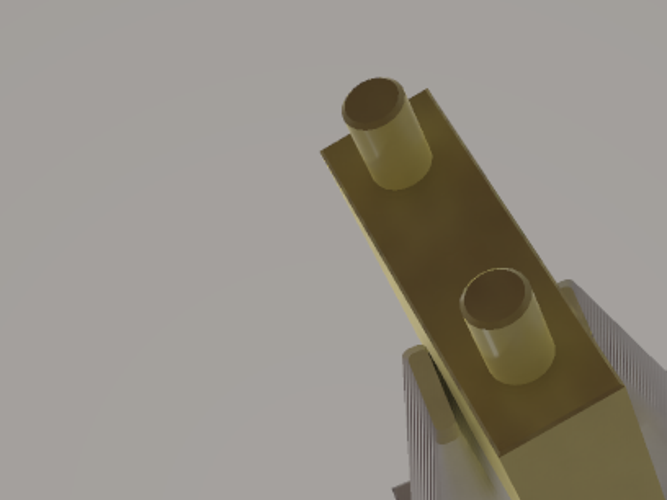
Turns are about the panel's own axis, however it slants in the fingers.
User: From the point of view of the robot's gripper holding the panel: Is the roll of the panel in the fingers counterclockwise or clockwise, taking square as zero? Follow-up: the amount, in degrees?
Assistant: 7 deg clockwise
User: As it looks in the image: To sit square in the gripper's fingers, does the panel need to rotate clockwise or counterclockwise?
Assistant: Clockwise
